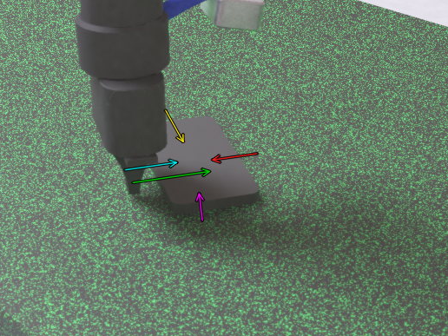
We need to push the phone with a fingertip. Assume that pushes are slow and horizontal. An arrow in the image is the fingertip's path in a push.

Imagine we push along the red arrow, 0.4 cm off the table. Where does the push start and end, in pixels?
From (257, 153) to (212, 159)

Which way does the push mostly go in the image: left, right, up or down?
left

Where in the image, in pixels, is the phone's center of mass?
(194, 161)

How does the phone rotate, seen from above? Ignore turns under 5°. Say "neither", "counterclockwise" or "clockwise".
neither
